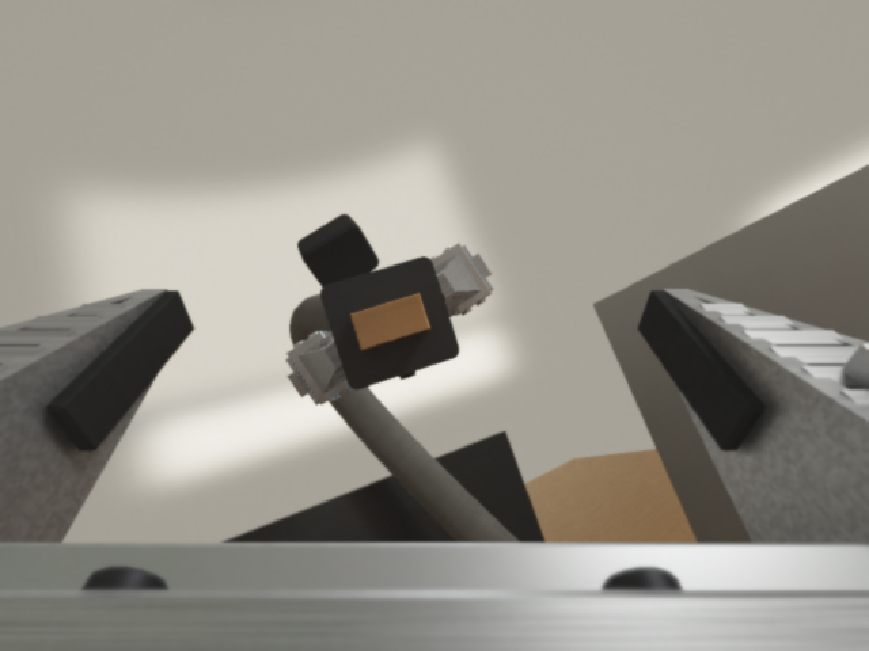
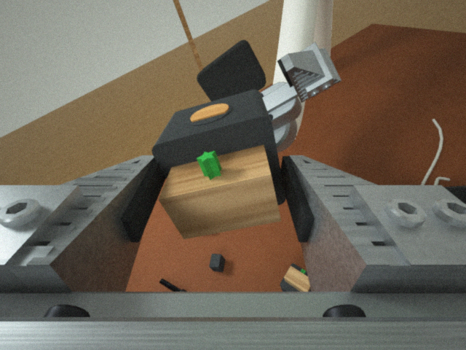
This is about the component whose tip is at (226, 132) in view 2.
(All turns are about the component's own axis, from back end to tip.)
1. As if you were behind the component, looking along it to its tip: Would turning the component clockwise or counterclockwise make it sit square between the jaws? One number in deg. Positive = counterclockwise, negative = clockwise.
-16
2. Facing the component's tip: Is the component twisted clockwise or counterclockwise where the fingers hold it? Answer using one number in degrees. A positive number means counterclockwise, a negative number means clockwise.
-16
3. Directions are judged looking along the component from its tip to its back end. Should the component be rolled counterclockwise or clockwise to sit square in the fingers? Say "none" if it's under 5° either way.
Counterclockwise
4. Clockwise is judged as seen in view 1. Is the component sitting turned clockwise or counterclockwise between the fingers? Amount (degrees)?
Clockwise, 16°
